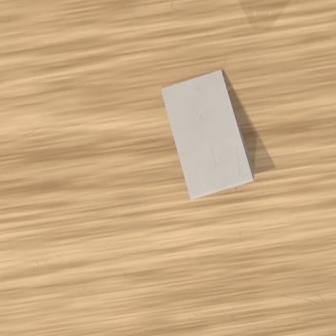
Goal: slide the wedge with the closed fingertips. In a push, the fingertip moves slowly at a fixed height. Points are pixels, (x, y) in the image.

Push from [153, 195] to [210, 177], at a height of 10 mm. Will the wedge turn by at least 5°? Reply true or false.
true
